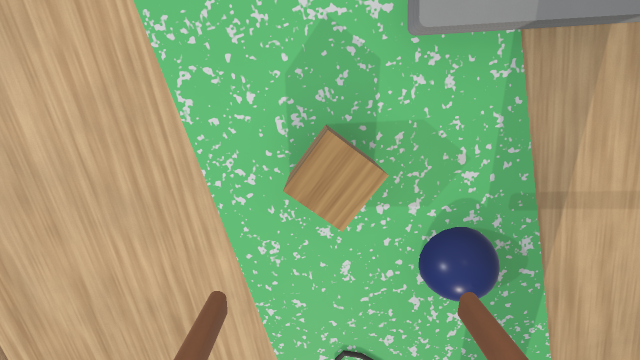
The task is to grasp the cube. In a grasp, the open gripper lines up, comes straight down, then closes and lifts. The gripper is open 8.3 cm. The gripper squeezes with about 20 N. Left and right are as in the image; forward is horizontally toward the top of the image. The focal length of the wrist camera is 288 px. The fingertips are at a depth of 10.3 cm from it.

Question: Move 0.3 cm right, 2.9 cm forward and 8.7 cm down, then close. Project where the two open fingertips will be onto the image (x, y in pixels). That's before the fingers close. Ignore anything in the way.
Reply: (270, 169) and (403, 170)

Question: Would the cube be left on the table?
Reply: No.
